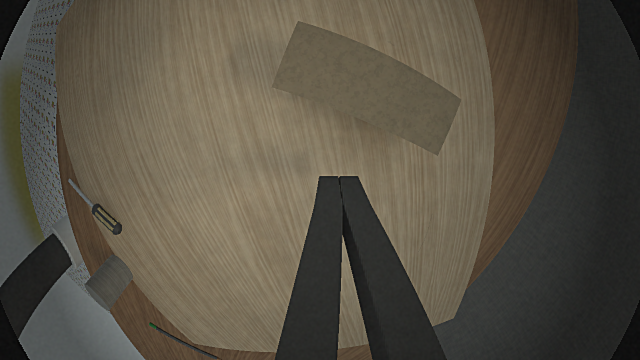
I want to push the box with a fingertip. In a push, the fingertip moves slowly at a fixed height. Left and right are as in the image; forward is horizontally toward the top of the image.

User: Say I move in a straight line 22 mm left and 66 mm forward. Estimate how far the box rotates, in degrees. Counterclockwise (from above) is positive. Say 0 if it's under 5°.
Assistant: -31

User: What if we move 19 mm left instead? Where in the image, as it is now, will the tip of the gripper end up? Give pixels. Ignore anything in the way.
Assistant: (299, 188)

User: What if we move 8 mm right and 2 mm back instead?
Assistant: (353, 192)

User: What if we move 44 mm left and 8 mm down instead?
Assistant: (254, 182)
